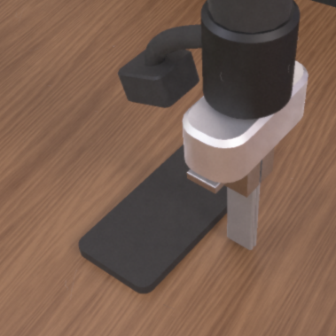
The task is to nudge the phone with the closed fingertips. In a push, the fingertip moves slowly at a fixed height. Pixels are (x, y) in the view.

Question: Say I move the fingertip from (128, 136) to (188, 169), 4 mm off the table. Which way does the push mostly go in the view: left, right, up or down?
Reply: right

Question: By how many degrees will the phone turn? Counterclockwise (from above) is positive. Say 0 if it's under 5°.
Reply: -17
